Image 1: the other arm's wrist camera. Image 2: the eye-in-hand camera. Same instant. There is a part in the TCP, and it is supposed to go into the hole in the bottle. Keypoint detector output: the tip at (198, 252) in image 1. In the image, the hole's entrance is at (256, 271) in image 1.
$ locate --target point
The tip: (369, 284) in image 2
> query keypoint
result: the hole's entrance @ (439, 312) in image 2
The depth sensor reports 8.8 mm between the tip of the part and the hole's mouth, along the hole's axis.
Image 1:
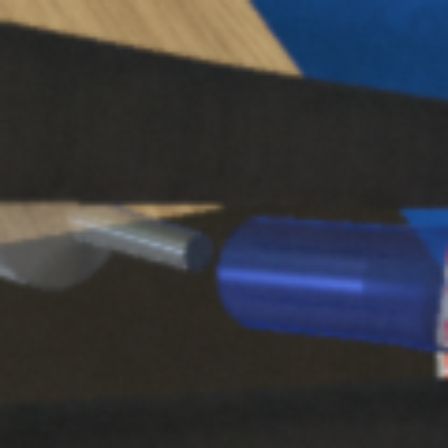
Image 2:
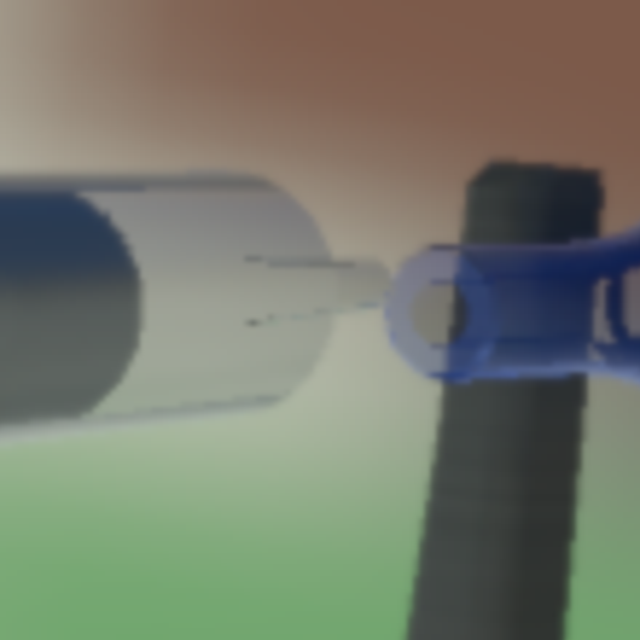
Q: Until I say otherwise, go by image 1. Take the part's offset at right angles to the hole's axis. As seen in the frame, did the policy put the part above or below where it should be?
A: Above

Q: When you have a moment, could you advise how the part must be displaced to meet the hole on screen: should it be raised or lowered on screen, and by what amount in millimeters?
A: Lowered, 1.1 mm

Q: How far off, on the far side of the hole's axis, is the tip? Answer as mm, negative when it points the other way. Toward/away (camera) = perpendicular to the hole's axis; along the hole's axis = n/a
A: 1.8

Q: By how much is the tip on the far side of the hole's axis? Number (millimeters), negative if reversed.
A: 1.8

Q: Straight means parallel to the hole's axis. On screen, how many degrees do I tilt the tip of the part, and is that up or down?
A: 8.0°, up
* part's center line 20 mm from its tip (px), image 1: (41, 205)
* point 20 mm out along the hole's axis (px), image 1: (86, 256)
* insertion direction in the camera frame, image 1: [0.75, 0.03, -0.66]
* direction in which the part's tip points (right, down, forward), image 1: [0.74, 0.17, -0.65]
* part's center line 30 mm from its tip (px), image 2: (103, 300)
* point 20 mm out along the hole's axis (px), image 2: (237, 319)
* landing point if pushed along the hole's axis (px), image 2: (454, 281)
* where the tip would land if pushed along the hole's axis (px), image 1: (275, 259)
